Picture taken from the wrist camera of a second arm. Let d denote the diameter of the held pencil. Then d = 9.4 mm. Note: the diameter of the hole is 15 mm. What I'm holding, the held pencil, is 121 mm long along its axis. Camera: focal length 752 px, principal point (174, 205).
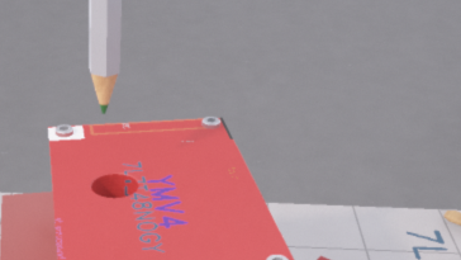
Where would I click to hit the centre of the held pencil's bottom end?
(103, 113)
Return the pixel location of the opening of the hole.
(115, 184)
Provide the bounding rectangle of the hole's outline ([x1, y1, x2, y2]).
[91, 172, 138, 197]
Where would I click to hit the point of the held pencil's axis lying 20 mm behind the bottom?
(104, 48)
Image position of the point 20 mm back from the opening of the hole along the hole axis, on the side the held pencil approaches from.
(113, 128)
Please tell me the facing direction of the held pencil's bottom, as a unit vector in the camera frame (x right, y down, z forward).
[-0.06, 0.84, 0.54]
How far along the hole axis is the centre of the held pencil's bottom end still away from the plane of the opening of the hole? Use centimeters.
2.69 cm
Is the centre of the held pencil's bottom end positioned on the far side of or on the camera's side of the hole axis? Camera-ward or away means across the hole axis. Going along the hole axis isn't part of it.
Camera's side
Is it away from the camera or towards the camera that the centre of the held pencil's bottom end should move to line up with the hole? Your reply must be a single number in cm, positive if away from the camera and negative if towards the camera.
0.39
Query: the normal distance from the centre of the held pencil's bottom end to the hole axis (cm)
0.49
